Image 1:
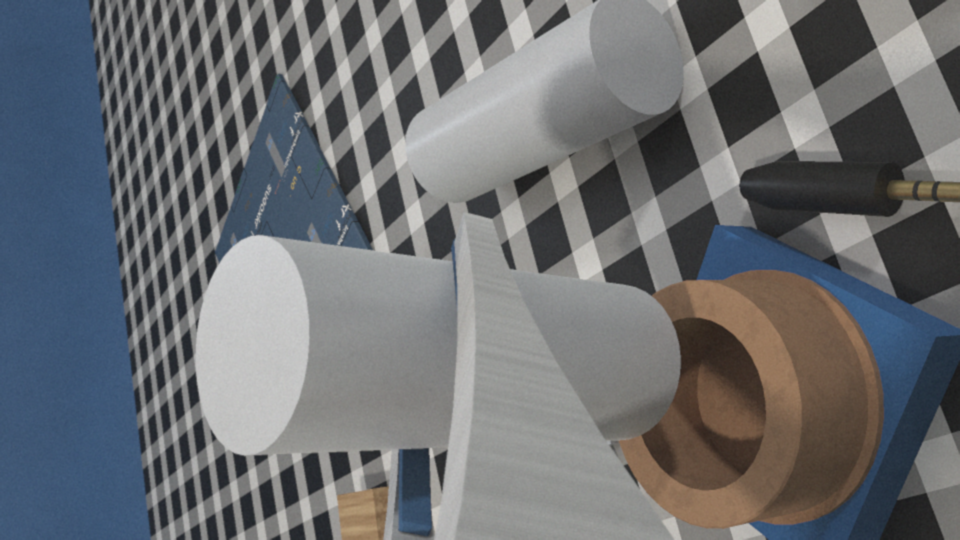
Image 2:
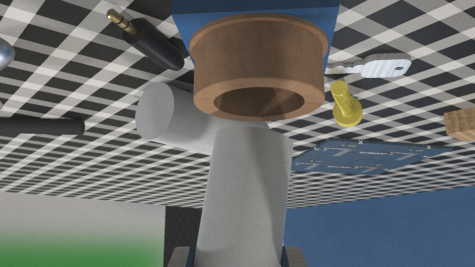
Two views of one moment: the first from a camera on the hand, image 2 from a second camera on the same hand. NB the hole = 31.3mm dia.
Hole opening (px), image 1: [695, 403]
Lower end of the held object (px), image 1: [615, 361]
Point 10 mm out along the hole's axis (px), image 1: [656, 407]
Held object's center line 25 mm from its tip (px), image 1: [521, 357]
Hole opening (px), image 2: [258, 103]
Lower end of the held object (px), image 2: [254, 140]
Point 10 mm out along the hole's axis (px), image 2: [259, 131]
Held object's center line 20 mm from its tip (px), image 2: [246, 193]
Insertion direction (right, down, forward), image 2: [0.00, -0.96, 0.26]
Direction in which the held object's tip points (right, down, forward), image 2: [0.14, -0.93, 0.33]
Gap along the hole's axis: 10.0 mm
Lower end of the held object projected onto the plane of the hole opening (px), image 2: [253, 114]
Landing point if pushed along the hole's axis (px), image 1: [653, 359]
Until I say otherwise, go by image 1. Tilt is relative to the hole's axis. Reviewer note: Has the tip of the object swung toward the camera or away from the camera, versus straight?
The tip has swung 8° away from the camera.
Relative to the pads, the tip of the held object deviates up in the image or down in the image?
Down
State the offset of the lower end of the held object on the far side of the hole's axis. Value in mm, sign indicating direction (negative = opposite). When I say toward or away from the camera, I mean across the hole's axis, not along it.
9.0
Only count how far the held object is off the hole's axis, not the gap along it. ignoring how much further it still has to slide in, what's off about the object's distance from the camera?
it's too far
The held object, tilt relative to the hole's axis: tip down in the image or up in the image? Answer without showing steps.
Down
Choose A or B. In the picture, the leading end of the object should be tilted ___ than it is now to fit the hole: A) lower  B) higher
B
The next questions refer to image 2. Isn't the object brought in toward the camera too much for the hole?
No
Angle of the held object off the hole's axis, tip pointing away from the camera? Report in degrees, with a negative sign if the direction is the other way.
4
